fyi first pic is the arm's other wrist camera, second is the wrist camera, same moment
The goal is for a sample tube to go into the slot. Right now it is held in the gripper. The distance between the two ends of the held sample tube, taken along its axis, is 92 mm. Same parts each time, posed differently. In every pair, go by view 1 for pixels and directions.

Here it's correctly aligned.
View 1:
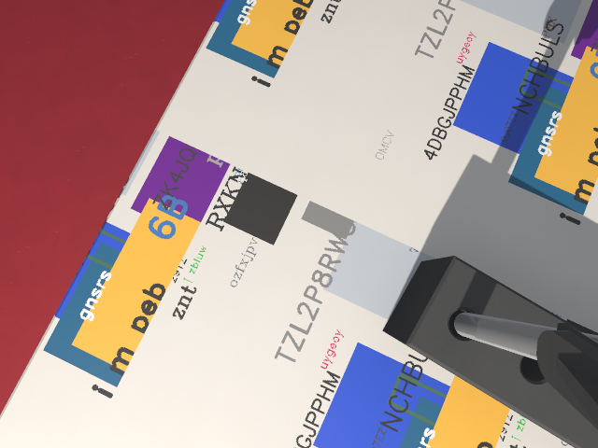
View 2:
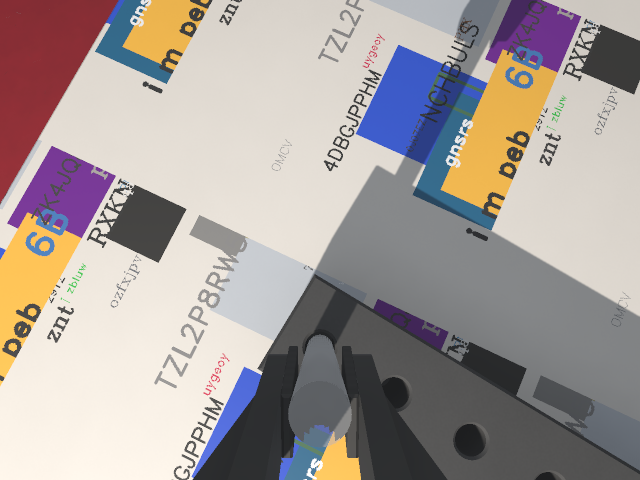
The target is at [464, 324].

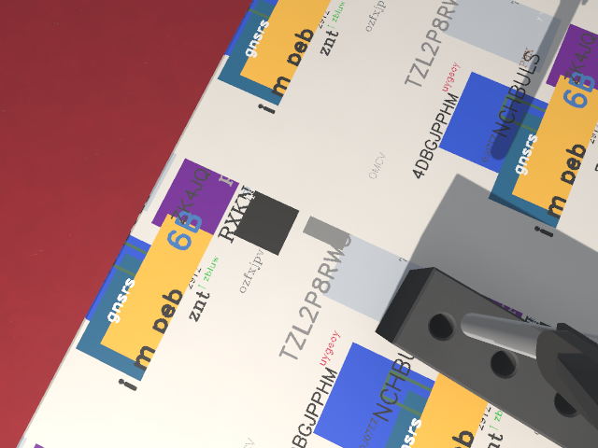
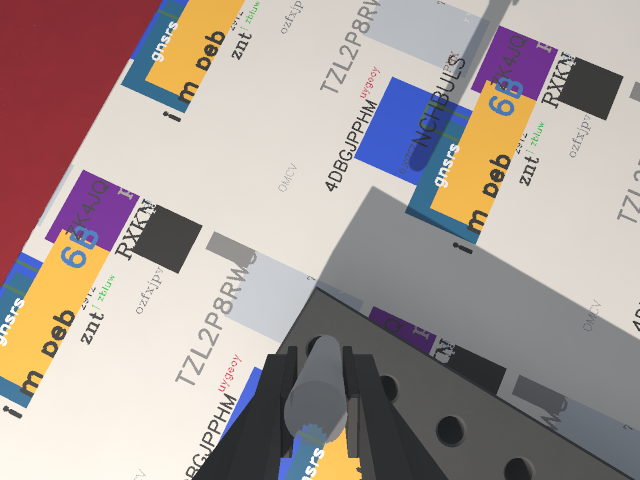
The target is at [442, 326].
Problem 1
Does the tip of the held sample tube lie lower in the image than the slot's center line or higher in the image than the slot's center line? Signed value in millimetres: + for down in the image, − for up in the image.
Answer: -3.7
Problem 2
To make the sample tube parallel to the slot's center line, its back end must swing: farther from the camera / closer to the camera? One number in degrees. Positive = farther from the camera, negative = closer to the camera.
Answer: 1
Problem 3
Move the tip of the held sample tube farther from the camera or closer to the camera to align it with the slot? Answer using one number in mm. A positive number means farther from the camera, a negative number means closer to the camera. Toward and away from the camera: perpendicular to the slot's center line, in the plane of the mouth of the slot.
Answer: -1.6
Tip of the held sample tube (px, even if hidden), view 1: [471, 324]
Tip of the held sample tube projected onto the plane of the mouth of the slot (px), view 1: [447, 318]

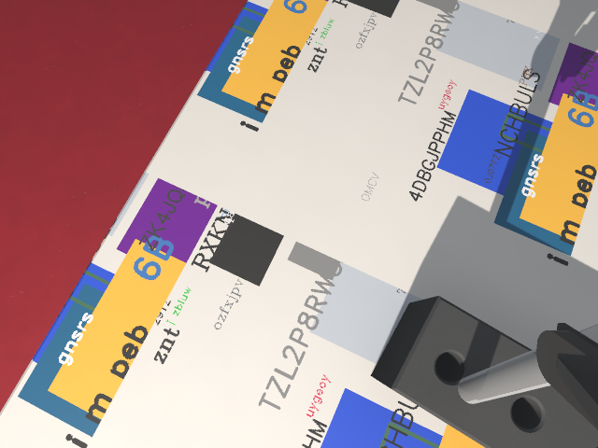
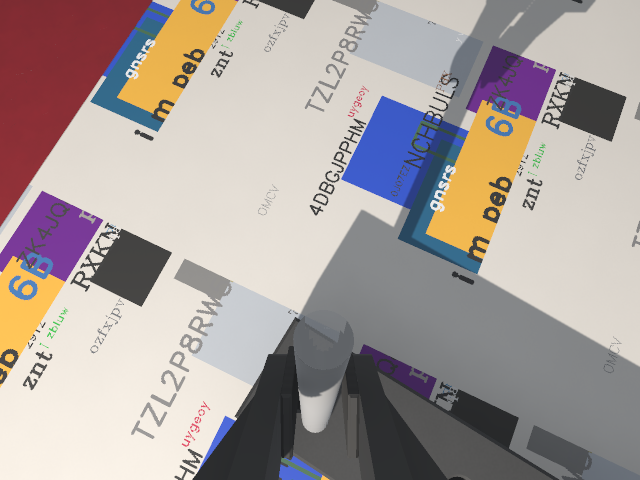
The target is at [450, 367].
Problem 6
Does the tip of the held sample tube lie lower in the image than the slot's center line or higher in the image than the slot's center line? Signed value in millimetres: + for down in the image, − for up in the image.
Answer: 5.9
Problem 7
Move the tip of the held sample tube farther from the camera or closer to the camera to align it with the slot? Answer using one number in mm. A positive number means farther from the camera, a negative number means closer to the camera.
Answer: -7.1
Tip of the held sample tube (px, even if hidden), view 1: [469, 390]
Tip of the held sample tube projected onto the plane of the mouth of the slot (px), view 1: [467, 390]

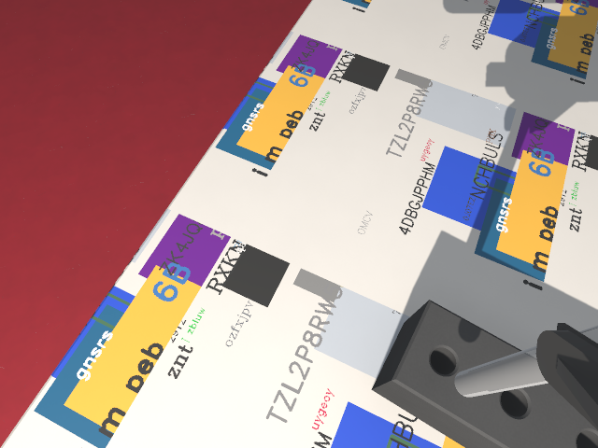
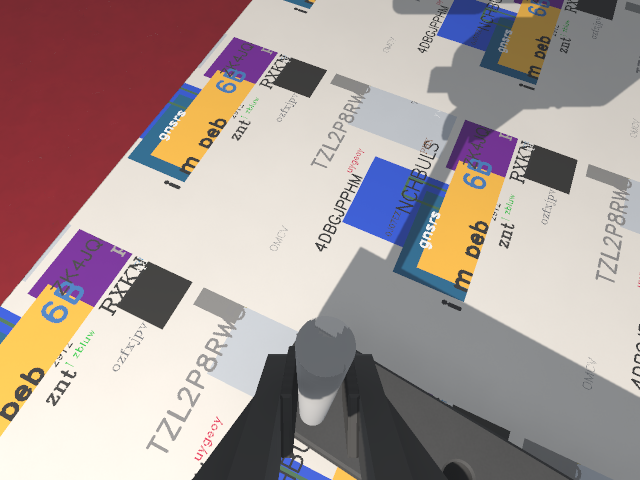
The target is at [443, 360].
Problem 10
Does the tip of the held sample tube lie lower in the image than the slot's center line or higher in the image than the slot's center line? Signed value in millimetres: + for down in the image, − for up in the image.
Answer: 10.0
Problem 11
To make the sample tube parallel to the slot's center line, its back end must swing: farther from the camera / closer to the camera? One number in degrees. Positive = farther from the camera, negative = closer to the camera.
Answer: 0
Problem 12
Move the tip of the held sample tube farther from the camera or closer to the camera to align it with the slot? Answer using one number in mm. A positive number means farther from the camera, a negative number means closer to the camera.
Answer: 3.0
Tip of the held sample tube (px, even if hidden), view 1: [465, 384]
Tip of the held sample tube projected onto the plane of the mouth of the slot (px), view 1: [448, 388]

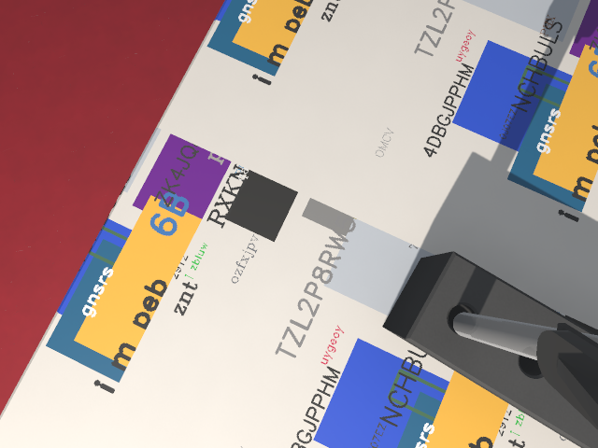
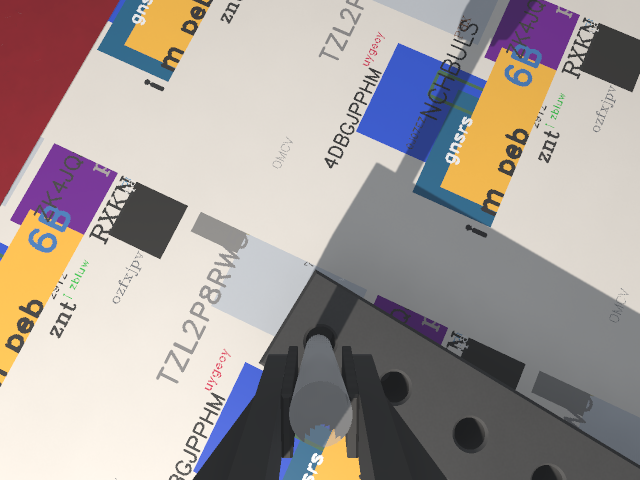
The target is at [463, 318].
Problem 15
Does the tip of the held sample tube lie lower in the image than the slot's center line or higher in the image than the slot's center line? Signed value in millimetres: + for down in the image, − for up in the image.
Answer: 1.8
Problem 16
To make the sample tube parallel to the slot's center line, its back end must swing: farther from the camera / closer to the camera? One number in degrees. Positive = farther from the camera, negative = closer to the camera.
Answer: 0
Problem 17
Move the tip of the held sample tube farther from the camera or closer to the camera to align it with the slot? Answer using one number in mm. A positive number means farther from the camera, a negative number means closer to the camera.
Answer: 0.3
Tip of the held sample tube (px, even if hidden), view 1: [463, 324]
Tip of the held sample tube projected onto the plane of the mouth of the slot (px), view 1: [461, 323]

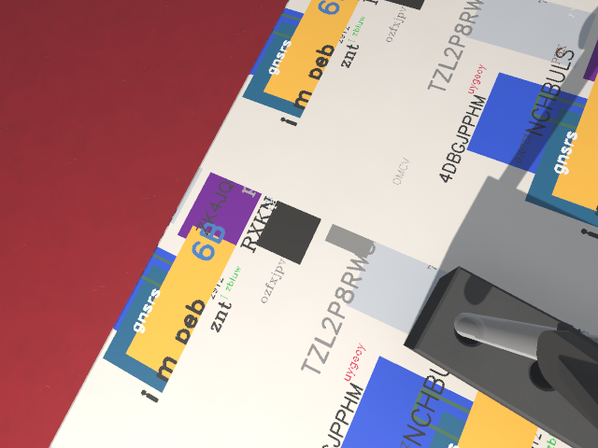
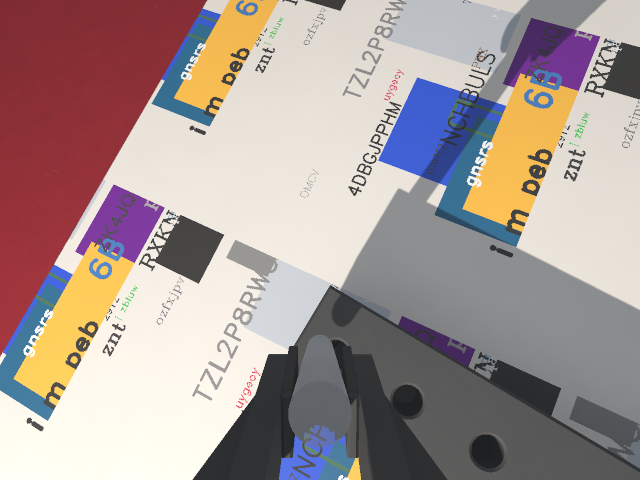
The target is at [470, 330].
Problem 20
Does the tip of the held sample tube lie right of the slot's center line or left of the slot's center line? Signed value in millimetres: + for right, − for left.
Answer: -4.0
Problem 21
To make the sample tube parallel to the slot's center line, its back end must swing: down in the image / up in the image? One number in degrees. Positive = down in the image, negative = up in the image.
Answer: -6
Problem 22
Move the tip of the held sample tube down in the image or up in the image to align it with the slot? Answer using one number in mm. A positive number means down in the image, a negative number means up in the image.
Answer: 2.3
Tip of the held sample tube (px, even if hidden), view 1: [465, 324]
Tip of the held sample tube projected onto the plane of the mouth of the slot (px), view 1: [459, 324]
